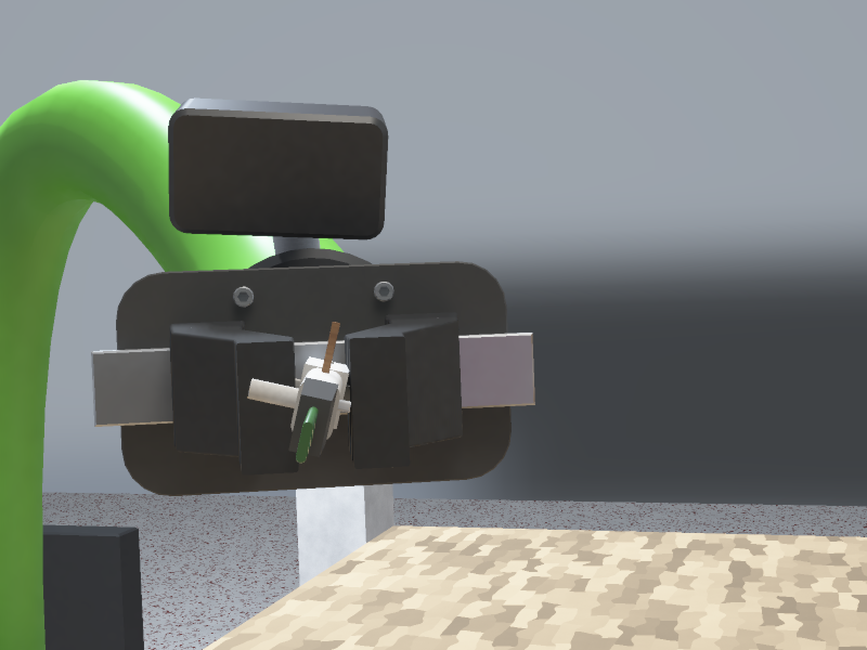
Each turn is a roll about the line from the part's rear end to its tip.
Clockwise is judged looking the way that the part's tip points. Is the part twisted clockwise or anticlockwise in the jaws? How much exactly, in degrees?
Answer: anticlockwise, 15°
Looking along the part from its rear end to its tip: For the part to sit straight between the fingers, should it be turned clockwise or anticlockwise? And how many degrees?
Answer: clockwise, 15°
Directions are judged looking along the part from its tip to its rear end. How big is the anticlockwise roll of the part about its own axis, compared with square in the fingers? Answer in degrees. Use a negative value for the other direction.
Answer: -15
